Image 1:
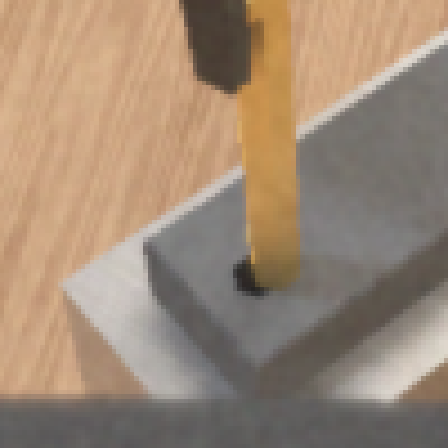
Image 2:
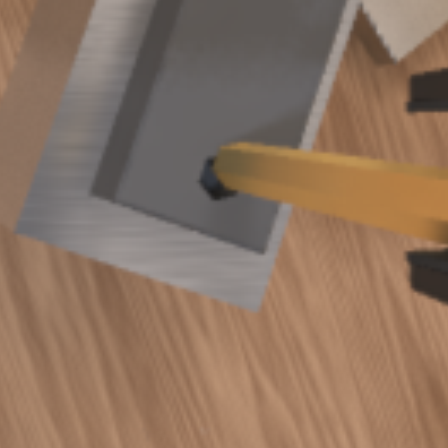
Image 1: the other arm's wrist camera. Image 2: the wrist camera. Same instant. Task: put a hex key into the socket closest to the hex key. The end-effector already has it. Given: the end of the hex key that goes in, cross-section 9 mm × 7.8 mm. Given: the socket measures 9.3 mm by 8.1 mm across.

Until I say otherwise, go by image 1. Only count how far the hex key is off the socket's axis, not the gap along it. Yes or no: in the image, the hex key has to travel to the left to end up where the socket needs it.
Yes
